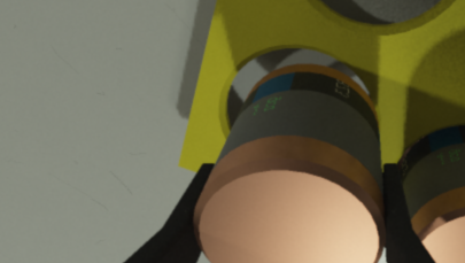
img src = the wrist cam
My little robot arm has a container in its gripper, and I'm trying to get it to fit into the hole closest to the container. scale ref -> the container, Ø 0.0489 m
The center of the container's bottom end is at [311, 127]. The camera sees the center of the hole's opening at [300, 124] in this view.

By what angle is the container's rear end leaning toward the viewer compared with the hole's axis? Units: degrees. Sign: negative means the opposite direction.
1

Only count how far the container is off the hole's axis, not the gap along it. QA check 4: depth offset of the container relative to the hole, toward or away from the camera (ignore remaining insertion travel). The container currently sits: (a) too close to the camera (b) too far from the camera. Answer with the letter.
a

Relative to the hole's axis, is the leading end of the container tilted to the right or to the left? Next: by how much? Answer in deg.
0 degrees
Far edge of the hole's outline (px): [288, 182]
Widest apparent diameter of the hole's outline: 153 px
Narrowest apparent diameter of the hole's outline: 131 px
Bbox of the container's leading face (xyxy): [249, 67, 373, 177]
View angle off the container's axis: 30 degrees
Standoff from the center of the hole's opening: 7 mm
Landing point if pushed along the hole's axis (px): [313, 117]
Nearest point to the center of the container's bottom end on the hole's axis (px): [298, 134]
